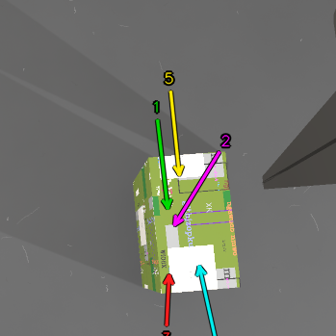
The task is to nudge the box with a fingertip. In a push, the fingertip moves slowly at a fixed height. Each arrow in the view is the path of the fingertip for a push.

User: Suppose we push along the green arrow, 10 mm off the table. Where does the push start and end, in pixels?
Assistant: From (157, 120) to (167, 207)

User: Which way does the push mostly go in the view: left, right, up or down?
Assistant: down

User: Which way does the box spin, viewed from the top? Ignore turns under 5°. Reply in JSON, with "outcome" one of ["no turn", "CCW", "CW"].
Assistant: {"outcome": "no turn"}
